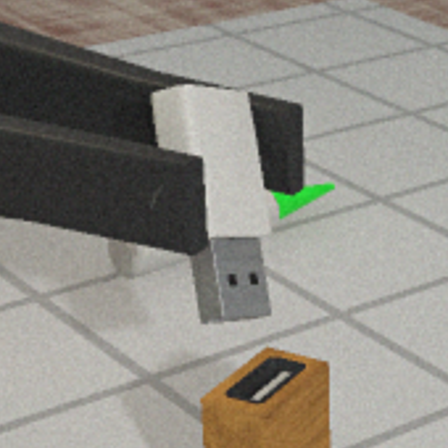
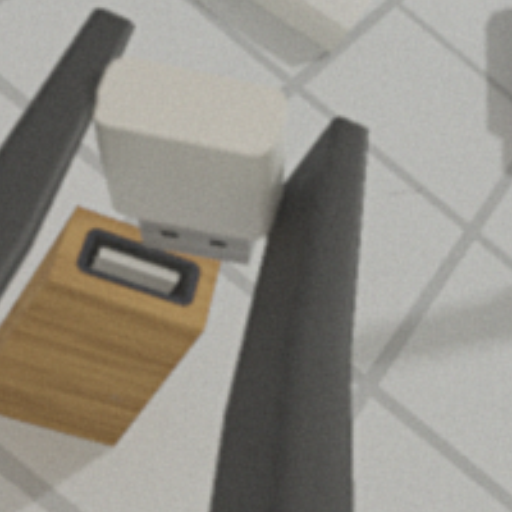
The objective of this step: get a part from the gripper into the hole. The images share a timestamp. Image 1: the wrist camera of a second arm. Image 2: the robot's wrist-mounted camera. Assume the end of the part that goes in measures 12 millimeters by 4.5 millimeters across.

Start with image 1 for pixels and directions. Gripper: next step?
Tilt the part's top 7° to the right and 29° toward the viewer, pivoting on its tip. Shift the part 3.9 mm to the right and 1.3 mm away from the viewer. Then push it straight in.
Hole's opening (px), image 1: (266, 379)
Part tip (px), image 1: (237, 319)
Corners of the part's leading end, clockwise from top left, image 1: (199, 324), (224, 319), (273, 315), (249, 320)
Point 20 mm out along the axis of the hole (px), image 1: (261, 260)
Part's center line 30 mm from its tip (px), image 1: (204, 120)
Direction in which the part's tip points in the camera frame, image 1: [0.16, 0.99, 0.00]
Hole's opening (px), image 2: (140, 267)
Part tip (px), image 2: (201, 238)
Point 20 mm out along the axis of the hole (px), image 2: (213, 163)
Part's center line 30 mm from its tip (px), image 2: (193, 124)
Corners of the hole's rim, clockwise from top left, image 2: (95, 234), (193, 268), (185, 299), (84, 265)
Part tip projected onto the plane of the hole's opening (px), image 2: (161, 293)
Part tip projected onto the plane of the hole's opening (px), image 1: (240, 385)
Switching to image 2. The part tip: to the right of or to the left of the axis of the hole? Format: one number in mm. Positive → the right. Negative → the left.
3.8
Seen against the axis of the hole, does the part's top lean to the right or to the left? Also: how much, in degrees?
Left, 14°
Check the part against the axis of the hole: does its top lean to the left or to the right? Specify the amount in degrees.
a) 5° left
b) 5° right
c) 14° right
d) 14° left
d
